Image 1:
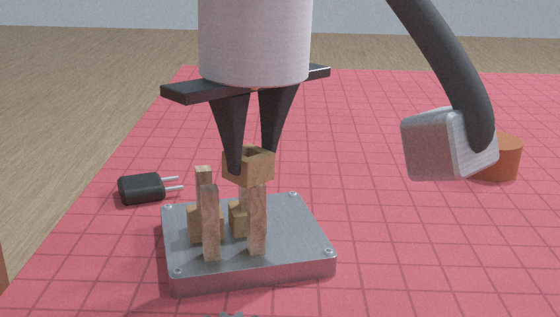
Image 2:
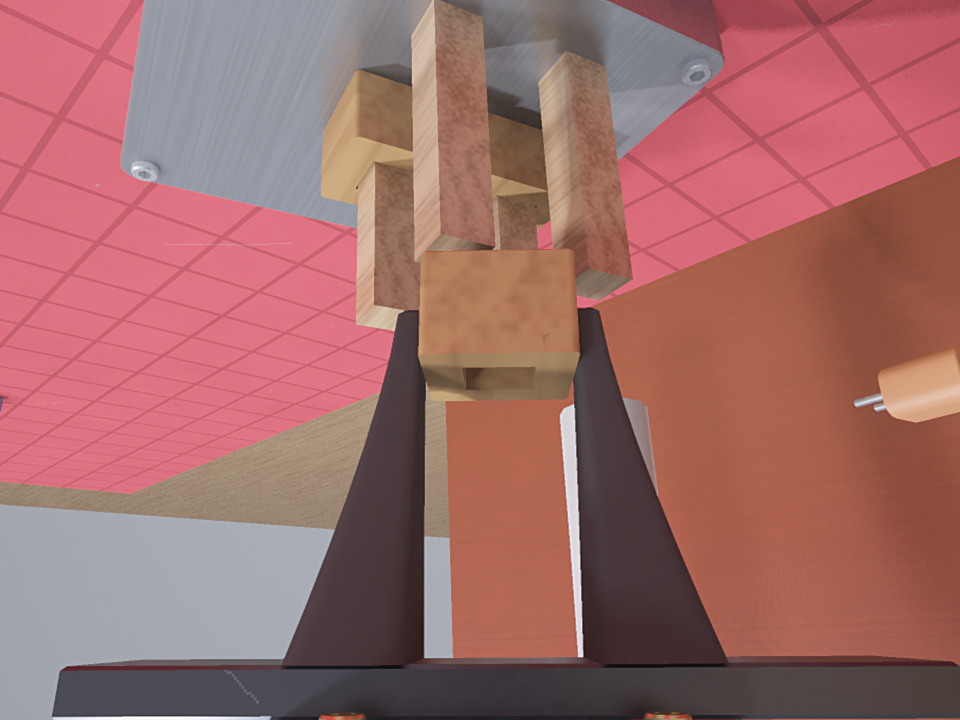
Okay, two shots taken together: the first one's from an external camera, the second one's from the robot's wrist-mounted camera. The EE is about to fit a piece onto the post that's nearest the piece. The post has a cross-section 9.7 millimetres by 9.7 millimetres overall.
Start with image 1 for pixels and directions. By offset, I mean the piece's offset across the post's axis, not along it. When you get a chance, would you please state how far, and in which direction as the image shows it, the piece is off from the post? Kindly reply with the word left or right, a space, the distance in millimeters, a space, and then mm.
left 5.0 mm
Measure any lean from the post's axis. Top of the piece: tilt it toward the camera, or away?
Toward
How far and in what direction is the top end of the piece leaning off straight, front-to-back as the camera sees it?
2° away from the camera
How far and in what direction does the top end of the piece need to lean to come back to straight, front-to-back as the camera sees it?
2° toward the camera
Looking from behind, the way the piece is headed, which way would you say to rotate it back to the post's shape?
Clockwise.
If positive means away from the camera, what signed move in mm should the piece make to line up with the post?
+4.6 mm
